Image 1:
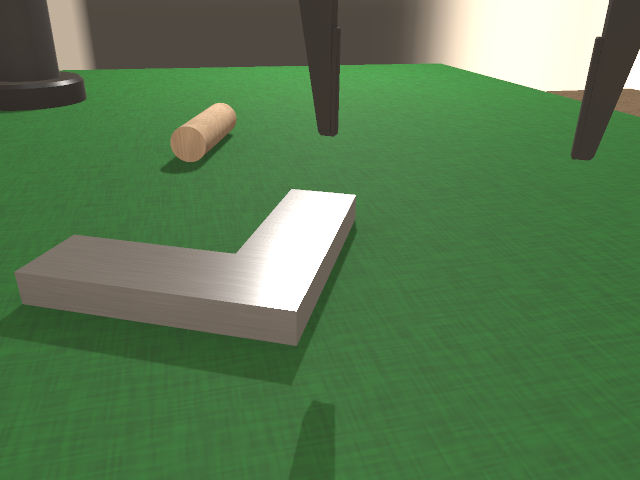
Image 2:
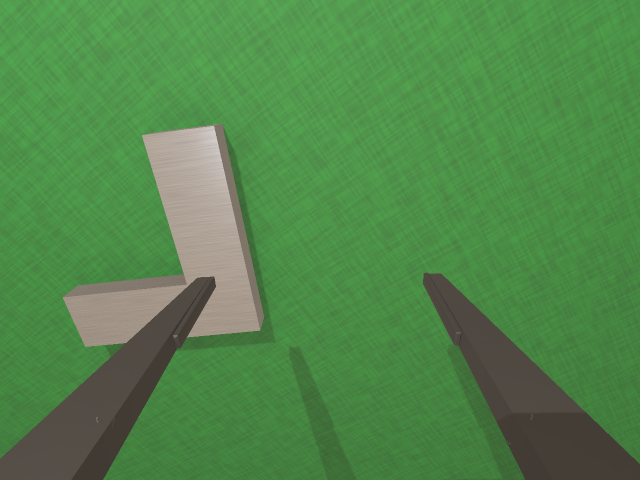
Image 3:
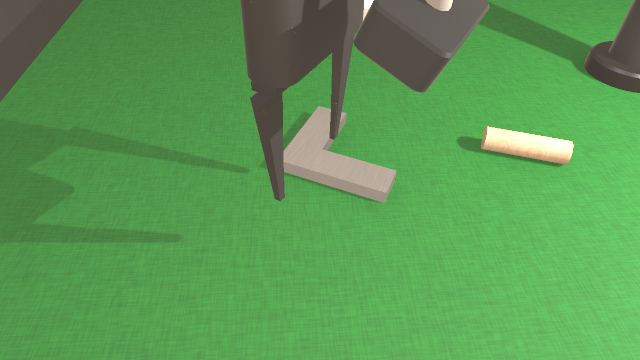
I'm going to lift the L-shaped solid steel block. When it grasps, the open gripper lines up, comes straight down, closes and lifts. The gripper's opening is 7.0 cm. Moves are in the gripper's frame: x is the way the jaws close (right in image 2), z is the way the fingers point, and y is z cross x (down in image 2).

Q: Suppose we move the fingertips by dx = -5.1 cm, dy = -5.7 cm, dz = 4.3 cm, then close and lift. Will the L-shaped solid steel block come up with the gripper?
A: No.

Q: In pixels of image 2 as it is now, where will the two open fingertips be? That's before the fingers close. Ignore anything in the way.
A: [98, 104] and [274, 99]

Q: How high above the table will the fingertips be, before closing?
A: 0.5 cm

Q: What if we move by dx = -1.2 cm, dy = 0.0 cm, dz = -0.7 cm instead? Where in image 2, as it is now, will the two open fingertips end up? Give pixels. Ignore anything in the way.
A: [173, 292] and [391, 289]

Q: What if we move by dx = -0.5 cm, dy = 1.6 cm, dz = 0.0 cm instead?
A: [207, 321] and [403, 319]

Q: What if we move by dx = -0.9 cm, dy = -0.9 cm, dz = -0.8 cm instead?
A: [175, 268] and [401, 264]

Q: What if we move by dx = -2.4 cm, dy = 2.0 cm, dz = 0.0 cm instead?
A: [159, 331] and [352, 328]

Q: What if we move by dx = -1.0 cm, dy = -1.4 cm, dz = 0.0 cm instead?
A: [178, 243] and [394, 239]
